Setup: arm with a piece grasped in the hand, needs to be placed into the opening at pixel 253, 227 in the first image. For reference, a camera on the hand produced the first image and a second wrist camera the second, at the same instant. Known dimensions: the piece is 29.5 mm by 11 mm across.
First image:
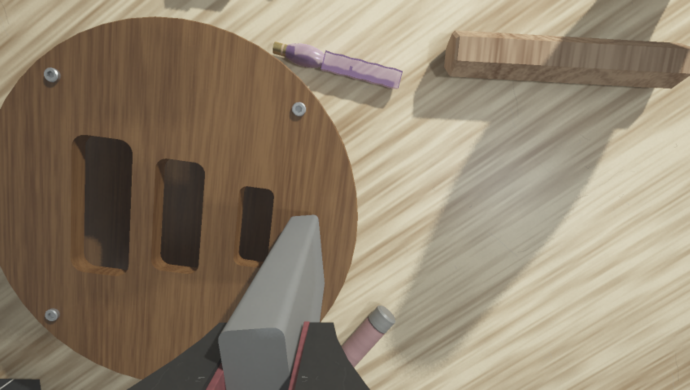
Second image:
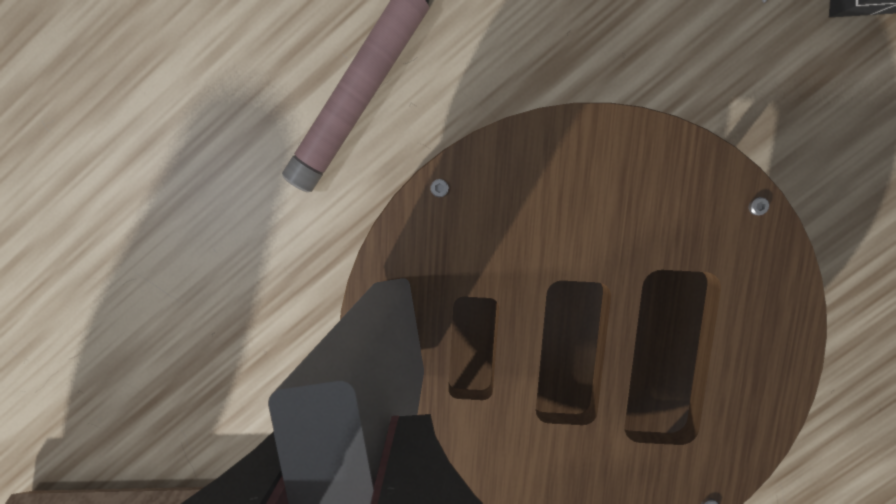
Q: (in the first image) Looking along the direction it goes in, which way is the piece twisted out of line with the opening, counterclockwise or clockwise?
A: It's twisted 12° counterclockwise out of line.
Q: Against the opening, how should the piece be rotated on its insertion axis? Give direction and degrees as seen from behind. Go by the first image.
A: Clockwise 12°
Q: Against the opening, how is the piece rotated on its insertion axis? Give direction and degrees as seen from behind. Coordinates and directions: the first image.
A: Anticlockwise 12°
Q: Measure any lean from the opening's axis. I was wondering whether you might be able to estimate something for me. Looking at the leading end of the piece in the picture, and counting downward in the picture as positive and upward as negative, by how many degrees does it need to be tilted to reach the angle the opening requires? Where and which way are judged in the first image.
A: +2°
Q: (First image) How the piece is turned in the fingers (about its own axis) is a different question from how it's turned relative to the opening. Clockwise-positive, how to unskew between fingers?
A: +4°
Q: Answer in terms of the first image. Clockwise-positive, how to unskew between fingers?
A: +4°
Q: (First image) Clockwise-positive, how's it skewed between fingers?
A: -4°
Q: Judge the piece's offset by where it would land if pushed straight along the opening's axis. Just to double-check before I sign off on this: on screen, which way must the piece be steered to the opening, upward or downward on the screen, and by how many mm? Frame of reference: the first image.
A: Upward, 9 mm
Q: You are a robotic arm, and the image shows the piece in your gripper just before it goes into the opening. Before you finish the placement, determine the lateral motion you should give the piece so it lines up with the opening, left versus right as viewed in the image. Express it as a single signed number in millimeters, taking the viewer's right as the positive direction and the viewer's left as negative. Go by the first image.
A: -21 mm
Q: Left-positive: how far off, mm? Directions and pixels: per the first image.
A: -21 mm
